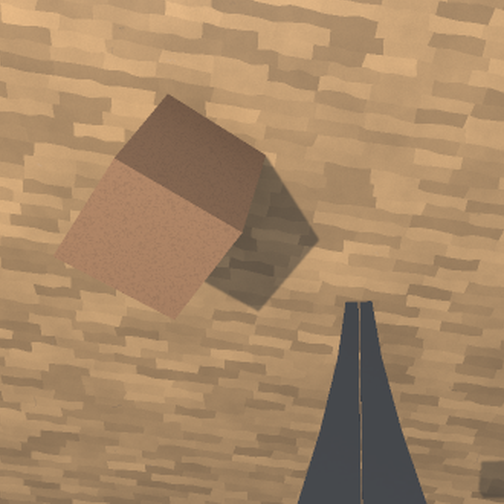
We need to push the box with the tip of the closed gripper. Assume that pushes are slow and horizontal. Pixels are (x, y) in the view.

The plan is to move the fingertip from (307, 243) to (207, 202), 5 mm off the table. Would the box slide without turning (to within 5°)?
No
